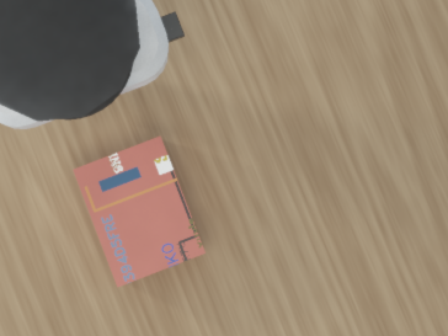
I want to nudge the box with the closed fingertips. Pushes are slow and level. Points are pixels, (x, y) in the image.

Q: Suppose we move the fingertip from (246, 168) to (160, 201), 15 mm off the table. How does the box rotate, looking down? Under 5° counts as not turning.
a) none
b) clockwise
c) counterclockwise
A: a
